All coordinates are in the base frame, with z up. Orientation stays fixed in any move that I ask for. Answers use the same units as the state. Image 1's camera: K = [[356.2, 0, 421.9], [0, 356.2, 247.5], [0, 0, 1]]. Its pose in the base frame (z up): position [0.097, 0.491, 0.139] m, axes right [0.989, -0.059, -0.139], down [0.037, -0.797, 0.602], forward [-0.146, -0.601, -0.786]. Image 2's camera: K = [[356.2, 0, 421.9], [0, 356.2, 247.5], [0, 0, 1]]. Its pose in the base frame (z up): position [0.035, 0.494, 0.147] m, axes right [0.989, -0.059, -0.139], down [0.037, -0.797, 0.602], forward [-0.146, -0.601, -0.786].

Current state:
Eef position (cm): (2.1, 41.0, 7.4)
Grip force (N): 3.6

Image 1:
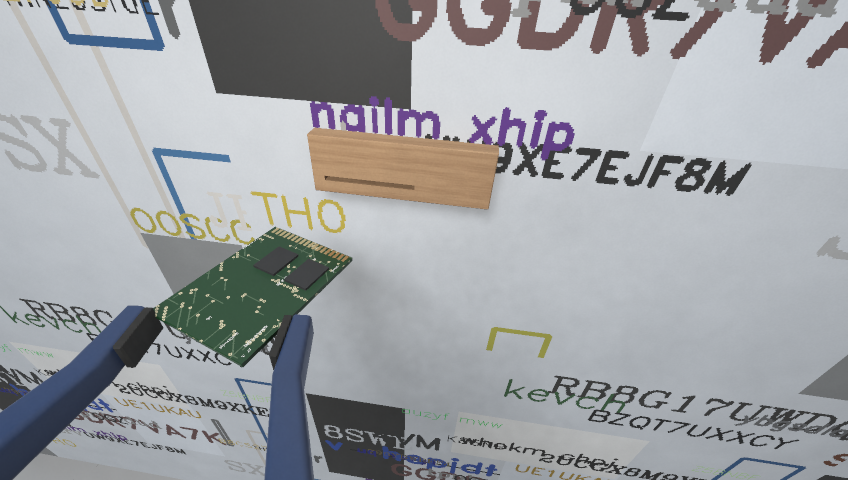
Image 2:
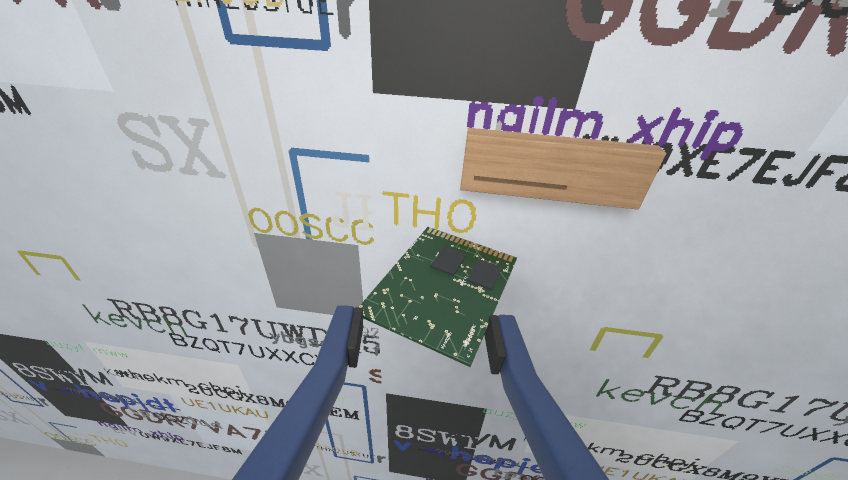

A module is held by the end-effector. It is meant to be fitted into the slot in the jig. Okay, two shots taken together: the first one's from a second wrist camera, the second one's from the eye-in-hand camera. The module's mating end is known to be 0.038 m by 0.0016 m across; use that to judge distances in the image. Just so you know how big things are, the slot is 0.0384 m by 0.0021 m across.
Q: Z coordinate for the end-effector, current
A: 7.4

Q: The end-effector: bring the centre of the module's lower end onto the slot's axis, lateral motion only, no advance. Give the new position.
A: (4.0, 42.5, 7.4)

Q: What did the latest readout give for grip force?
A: 3.6 N

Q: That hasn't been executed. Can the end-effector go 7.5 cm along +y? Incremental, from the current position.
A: (0.0, 7.5, 0.0)
